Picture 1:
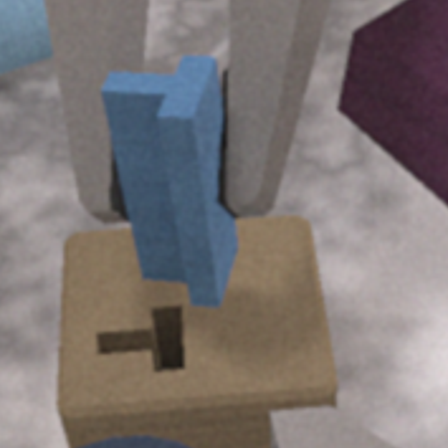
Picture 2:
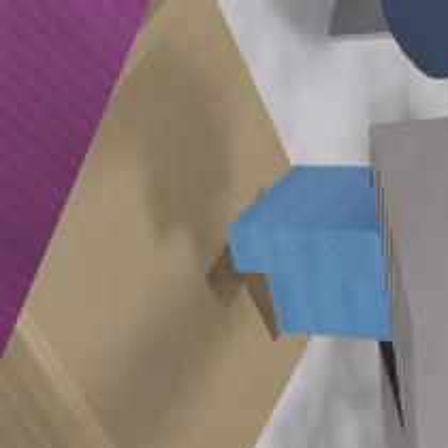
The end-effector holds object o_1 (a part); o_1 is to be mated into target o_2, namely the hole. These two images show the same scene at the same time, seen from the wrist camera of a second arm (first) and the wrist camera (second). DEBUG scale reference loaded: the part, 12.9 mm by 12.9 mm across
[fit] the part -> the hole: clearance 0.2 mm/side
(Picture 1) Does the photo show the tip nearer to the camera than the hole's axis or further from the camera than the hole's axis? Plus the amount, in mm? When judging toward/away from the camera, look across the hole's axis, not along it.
5 mm further

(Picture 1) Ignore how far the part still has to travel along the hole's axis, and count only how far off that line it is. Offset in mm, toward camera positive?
-5 mm

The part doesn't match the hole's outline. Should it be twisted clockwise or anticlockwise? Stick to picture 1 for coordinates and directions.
anticlockwise

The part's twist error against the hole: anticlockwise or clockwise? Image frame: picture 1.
The twist error is clockwise.
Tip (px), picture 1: (187, 273)
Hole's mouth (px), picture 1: (139, 340)
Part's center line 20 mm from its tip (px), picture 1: (168, 163)
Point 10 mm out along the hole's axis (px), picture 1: (131, 292)
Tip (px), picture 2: (275, 258)
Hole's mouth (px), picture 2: (260, 279)
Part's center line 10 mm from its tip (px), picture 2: (374, 264)
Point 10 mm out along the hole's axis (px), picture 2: (348, 281)
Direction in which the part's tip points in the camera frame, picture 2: [-0.88, -0.01, 0.47]
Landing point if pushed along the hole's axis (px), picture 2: (205, 257)
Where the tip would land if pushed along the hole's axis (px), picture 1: (191, 310)
